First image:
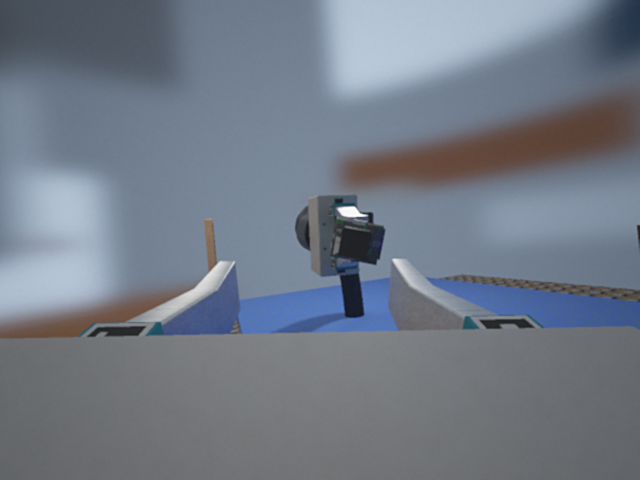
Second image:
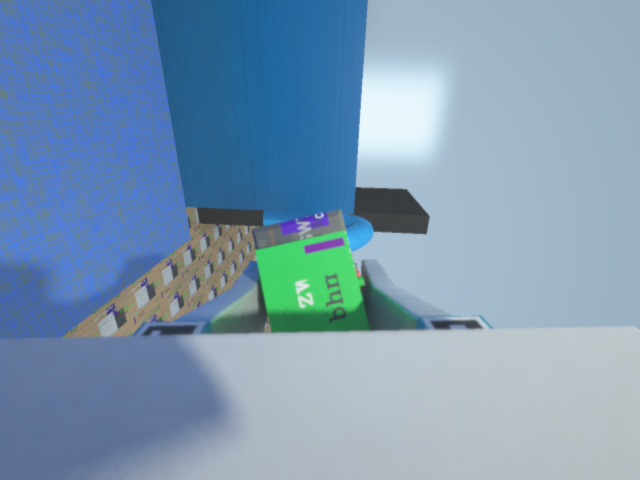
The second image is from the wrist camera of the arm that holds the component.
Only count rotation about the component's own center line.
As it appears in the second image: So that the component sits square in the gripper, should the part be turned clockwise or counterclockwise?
Clockwise
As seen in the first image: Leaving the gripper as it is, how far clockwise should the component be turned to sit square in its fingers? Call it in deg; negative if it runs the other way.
-12.0
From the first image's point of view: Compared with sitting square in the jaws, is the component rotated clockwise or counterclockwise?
Clockwise
